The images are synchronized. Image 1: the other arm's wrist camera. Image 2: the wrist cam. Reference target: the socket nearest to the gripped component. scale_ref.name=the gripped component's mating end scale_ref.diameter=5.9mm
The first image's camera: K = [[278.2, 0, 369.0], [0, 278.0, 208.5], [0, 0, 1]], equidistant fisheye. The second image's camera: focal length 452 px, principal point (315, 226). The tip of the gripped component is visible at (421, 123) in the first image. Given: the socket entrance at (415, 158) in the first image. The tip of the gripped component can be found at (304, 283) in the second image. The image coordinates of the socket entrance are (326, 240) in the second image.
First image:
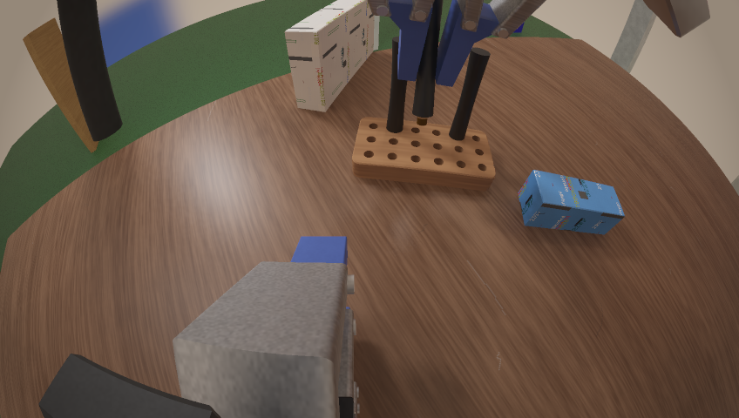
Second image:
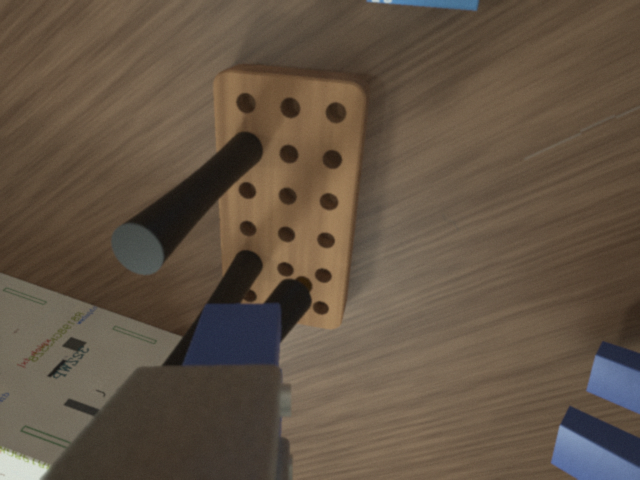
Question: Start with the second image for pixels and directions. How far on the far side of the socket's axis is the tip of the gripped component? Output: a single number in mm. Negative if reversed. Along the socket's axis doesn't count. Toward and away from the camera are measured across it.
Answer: 1

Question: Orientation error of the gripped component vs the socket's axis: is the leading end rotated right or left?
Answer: Right

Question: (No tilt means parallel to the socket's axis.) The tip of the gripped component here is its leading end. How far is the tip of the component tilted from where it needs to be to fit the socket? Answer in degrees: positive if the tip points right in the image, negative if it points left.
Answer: +12.5°

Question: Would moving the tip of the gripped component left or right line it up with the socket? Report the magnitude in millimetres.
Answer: 2 mm right

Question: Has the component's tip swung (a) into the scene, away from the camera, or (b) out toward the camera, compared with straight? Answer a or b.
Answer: b

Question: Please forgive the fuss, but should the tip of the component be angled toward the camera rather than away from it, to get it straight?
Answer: No

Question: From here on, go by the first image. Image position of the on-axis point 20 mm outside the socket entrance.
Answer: (420, 135)

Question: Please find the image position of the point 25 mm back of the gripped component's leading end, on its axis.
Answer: (425, 82)

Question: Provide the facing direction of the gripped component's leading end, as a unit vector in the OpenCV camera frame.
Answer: [0.00, 0.74, 0.67]

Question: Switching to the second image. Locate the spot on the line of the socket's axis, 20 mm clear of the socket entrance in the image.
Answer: (314, 271)

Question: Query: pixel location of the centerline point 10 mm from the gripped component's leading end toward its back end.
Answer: (288, 303)

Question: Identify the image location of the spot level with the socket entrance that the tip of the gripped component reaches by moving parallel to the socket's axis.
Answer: (321, 240)

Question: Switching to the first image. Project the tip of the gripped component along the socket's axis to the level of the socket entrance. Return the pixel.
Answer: (415, 156)
